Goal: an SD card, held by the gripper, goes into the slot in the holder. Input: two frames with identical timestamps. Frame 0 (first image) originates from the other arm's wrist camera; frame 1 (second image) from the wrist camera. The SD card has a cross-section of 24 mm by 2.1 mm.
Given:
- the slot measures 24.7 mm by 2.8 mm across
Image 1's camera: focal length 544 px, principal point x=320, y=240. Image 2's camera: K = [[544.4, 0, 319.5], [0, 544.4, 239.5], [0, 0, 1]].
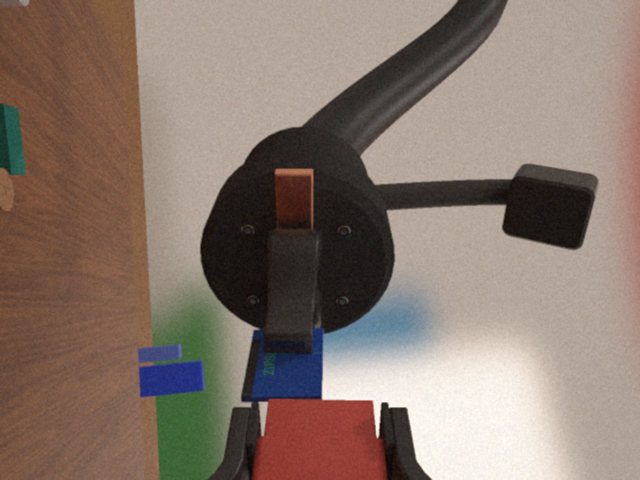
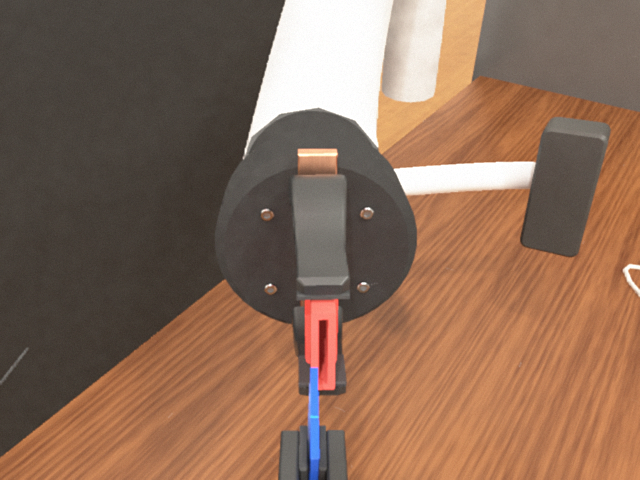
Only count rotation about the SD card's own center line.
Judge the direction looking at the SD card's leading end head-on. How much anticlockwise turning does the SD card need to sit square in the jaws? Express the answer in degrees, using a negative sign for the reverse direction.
-3
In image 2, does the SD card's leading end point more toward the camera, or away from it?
Away
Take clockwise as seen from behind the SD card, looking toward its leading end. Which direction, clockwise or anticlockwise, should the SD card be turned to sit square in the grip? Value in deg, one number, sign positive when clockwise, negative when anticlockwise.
-3
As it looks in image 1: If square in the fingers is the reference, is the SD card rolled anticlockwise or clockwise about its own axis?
Anticlockwise
